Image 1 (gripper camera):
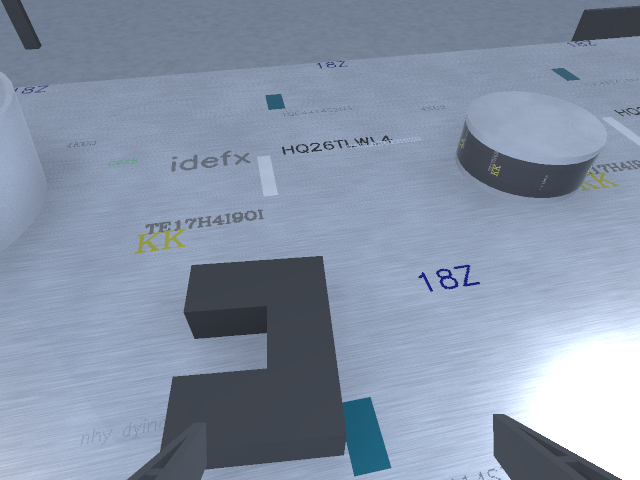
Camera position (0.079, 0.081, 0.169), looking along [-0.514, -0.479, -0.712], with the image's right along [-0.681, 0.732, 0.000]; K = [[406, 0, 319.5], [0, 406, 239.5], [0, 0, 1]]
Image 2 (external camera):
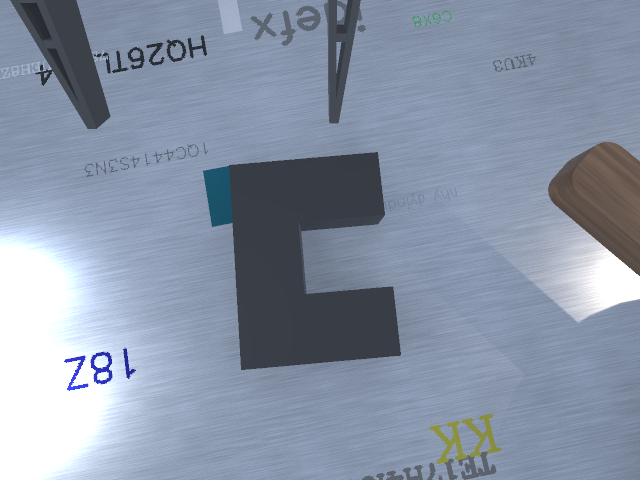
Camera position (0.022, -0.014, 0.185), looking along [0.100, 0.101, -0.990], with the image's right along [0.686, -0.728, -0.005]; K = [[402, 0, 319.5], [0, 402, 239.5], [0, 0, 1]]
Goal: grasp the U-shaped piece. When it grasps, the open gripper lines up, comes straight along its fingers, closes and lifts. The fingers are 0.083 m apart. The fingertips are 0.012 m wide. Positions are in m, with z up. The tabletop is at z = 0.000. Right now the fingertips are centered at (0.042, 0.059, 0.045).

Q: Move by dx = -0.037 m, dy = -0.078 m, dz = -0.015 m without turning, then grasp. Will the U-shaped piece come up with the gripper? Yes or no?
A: No

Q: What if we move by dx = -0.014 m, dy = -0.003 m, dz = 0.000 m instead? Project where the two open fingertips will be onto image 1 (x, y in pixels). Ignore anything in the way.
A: (239, 401) and (506, 394)

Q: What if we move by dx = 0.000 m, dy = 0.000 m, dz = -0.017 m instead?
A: (217, 462) and (477, 454)
